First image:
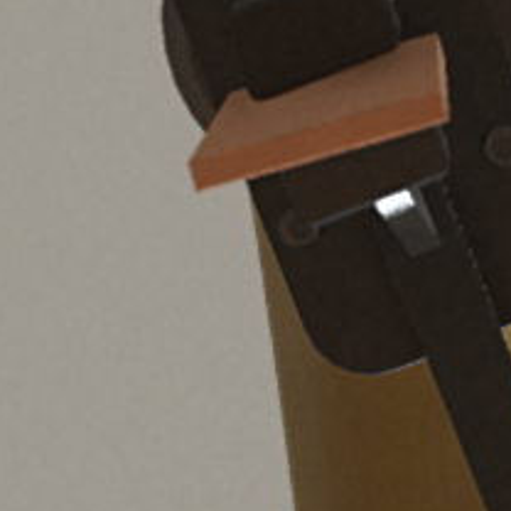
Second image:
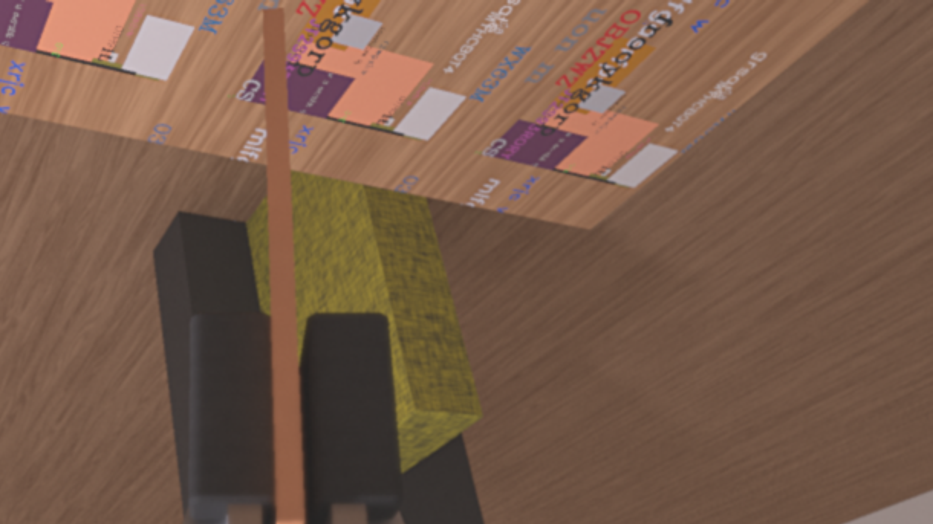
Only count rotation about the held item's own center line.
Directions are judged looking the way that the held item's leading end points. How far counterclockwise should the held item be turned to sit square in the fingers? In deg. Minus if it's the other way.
-5
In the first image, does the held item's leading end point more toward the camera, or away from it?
toward
